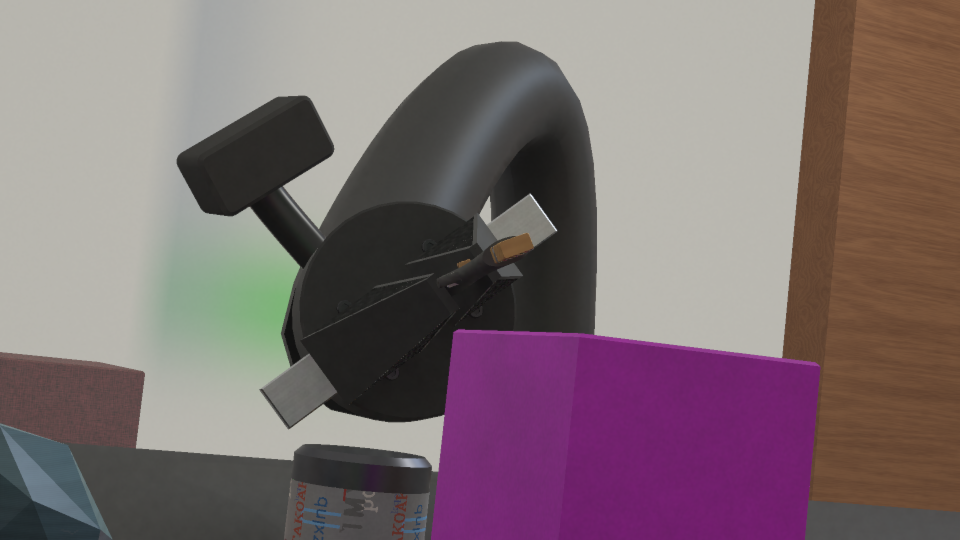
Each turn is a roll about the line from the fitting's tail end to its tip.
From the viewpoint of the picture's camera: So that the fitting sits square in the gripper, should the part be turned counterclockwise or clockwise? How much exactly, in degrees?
15.6° counterclockwise
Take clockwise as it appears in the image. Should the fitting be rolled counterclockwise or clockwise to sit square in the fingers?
Counterclockwise
